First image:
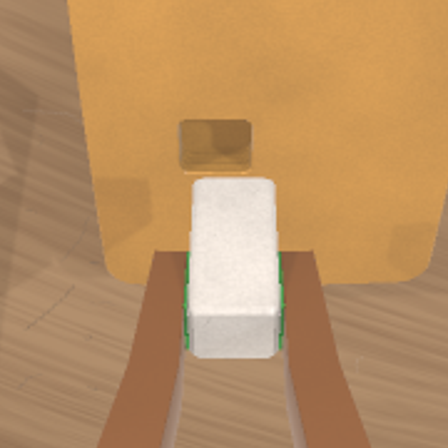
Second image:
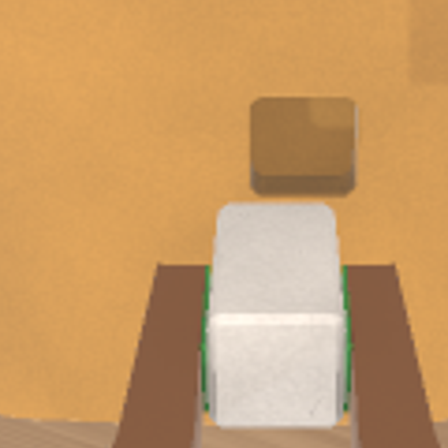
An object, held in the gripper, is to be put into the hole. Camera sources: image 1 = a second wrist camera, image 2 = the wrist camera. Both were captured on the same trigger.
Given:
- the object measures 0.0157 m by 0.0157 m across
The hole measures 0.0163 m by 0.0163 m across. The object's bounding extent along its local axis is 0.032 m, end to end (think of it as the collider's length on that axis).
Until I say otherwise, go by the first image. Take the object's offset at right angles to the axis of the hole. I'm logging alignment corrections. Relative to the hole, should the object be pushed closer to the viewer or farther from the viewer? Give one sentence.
It should be pushed farther from the viewer.
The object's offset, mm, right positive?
4.0 mm
